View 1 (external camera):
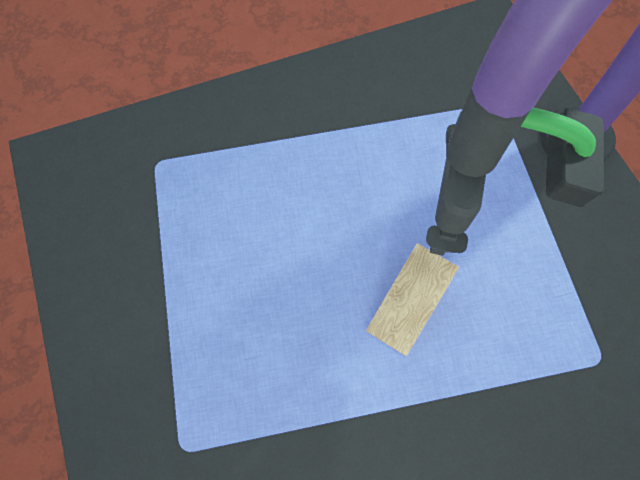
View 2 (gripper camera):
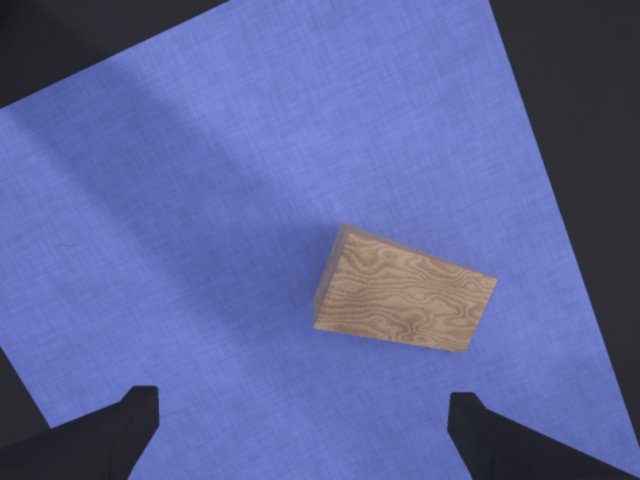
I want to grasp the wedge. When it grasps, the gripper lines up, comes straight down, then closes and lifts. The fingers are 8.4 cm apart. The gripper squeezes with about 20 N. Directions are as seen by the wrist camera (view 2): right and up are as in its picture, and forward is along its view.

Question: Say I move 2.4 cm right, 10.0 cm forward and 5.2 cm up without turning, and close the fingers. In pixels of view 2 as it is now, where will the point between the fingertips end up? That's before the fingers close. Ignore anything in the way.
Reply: (356, 235)

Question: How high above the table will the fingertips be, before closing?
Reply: 3.1 cm

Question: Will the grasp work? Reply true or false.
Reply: false

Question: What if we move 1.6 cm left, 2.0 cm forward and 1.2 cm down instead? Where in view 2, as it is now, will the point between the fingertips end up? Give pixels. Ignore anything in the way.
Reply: (260, 419)

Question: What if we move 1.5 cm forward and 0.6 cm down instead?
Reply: (308, 406)

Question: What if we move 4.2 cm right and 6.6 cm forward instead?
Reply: (400, 346)

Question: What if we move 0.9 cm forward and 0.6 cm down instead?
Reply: (306, 416)
